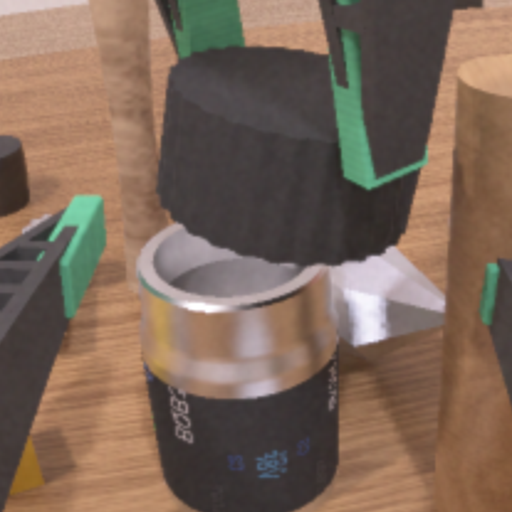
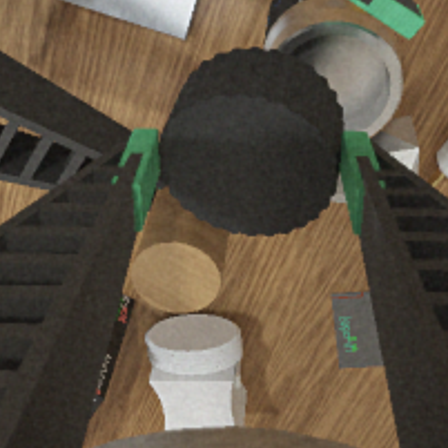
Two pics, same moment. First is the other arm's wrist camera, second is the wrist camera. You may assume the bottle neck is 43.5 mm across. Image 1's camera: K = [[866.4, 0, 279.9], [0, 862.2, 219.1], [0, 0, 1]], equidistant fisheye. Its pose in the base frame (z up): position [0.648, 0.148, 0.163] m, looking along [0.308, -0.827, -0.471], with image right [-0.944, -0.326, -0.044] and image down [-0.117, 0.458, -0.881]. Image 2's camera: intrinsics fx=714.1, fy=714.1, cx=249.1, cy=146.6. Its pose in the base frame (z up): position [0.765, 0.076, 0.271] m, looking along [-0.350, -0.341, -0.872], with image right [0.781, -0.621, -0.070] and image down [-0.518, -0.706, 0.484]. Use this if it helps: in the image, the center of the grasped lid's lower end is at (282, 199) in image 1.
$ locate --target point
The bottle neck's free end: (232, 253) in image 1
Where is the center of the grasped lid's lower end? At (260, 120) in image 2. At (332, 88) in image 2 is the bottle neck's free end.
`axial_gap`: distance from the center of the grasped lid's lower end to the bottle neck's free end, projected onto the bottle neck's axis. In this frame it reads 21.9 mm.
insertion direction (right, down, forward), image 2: [0.07, -0.48, 0.87]

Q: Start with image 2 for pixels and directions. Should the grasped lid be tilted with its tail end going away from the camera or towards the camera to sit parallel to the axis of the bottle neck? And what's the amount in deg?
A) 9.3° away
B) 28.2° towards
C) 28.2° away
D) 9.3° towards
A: D
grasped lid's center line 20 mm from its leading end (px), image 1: (299, 102)
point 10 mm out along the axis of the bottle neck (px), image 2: (333, 102)
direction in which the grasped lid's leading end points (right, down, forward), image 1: [-0.15, 0.87, 0.47]
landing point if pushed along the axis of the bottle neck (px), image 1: (287, 295)
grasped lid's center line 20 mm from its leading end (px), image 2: (247, 164)

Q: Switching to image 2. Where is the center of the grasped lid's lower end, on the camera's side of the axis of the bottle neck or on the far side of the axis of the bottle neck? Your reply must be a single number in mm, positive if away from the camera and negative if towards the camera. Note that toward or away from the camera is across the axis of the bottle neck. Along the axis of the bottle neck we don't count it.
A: +0.4
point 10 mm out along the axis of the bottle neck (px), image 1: (229, 213)

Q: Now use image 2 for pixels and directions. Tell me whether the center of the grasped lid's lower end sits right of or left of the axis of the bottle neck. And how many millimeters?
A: left, 21.5 mm
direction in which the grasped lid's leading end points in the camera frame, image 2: [0.17, -0.61, 0.77]

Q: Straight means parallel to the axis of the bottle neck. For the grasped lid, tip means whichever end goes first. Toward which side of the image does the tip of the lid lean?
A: Right

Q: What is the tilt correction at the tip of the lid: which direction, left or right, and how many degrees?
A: Left, 6.2°
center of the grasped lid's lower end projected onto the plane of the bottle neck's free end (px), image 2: (264, 88)
